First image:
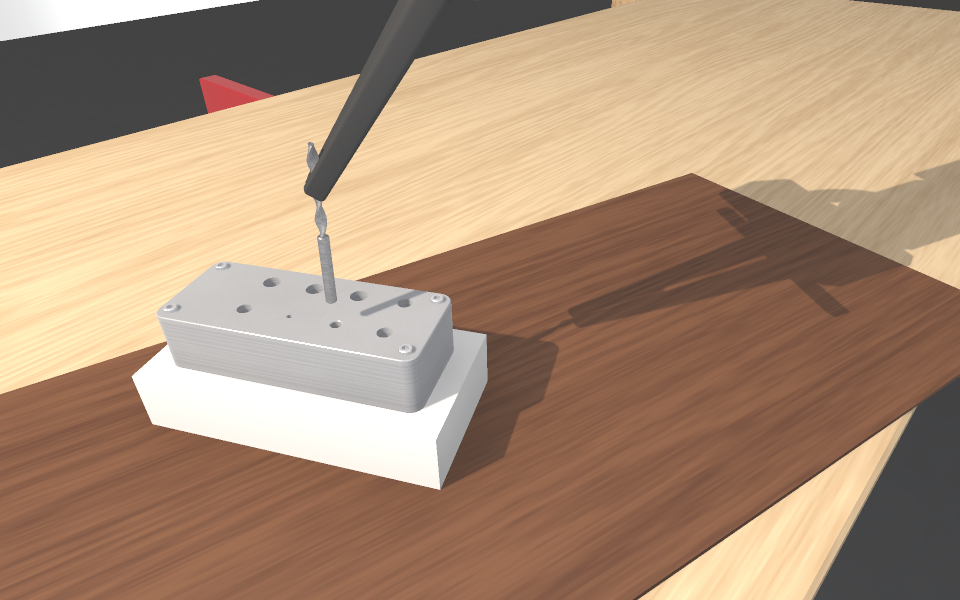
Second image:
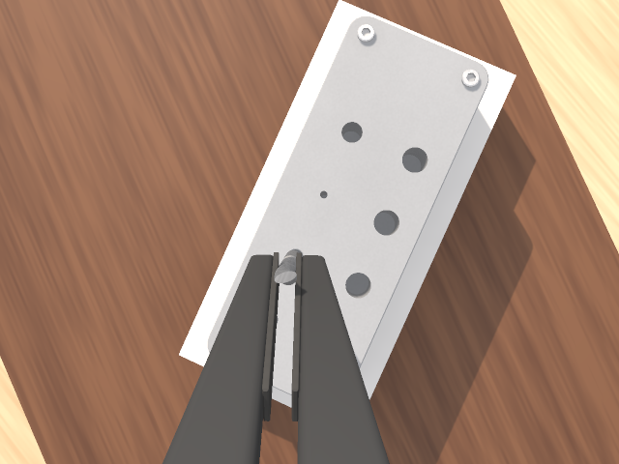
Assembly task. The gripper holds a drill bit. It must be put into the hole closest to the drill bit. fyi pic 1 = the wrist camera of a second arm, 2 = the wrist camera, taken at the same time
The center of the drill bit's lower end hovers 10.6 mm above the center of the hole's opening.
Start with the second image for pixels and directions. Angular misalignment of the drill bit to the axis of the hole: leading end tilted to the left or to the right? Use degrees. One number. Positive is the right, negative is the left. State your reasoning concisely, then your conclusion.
Leading end at x=293, y=257
50 mm back along its center line: x=287, y=272
If it were straight, that would be at x=274, y=263
The difference has a component of 13.0 px to the right
At about 5.15 px/mm, that's 13.0 / 5.15 = 2.5 mm
Its rear end leans asin(2.5 / 50) = 3° that way, so its leading end points to the left
So: -3
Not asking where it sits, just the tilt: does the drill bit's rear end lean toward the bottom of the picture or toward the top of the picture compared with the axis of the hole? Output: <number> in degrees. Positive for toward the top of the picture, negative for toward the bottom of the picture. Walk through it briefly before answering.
Leading end at x=293, y=257
50 mm back along its center line: x=287, y=272
If it were straight, that would be at x=274, y=263
The difference has a component of 9.9 px toward the bottom of the picture
At about 5.17 px/mm, that's 9.9 / 5.17 = 1.9 mm
Its rear end leans asin(1.9 / 50) = 2° that way, so its leading end points toward the top of the picture
So: -2
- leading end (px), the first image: x=331, y=301
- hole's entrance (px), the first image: x=336, y=324
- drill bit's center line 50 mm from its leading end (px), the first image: x=314, y=171
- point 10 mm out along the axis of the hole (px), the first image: x=332, y=302
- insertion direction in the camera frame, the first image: [0.02, 0.82, 0.57]
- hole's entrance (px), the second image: x=295, y=257
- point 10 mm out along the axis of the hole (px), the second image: x=293, y=257
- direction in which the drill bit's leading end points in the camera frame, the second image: [0.00, -0.02, 1.00]
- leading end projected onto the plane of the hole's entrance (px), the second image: x=295, y=256
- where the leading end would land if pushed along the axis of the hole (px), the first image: x=335, y=324
